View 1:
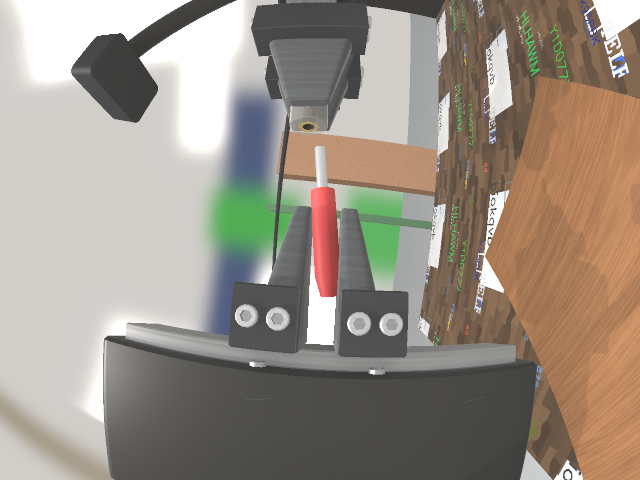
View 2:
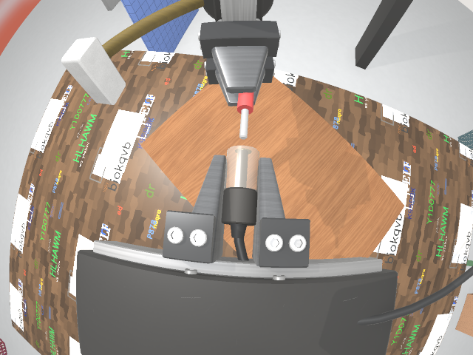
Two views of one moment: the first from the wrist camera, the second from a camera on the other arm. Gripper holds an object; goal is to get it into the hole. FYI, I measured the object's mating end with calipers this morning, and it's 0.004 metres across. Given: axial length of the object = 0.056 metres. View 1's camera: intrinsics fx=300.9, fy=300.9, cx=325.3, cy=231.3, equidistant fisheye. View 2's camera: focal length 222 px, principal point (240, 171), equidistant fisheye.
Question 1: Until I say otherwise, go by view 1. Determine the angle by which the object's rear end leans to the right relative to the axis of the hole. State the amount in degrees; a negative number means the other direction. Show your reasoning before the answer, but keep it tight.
Tip at (319, 146)
50 mm back along its center line: (328, 280)
If it were straight, that would be at (317, 280)
The difference has a component of 11.0 px to the right
At about 2.93 px/mm, that's 11.0 / 2.93 = 3.8 mm
Its rear end leans asin(3.8 / 50) = 4° that way, so its tip points to the left
Final answer: 4
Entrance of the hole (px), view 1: (308, 126)
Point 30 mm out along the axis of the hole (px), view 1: (305, 198)
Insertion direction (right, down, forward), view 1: [0.01, -0.98, 0.19]
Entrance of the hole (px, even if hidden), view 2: (243, 151)
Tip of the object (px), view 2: (243, 138)
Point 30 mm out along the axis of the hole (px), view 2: (246, 99)
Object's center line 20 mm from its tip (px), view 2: (245, 107)
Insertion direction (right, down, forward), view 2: [-0.06, 0.95, -0.29]
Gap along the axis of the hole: 9.3 mm
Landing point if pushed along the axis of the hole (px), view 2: (242, 155)
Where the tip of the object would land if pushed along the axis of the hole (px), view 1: (320, 126)
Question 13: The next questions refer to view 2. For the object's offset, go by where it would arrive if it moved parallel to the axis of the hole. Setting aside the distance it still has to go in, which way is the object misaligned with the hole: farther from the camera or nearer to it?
Farther
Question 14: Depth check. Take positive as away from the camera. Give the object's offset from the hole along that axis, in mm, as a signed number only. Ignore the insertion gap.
+4.7
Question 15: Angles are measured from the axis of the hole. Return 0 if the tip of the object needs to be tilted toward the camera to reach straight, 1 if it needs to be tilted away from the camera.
1
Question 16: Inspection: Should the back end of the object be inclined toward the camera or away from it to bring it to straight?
The back end should be inclined 4° toward the camera.
